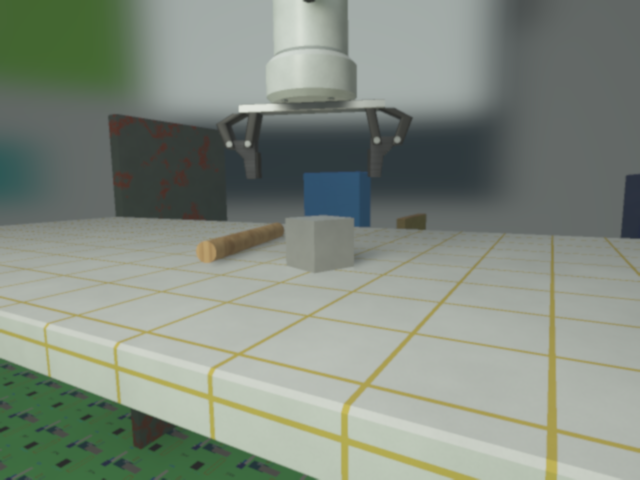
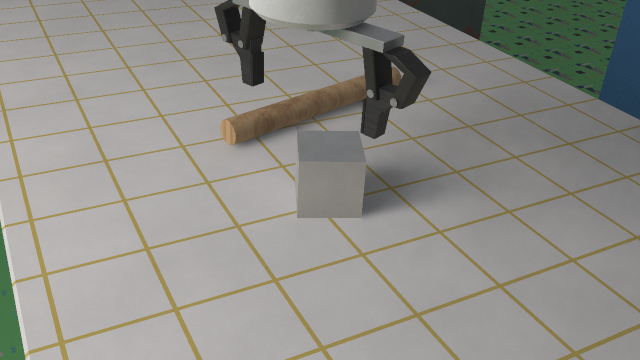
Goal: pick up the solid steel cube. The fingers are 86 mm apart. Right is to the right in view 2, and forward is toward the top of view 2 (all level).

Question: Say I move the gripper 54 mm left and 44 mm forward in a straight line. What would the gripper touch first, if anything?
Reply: Nothing
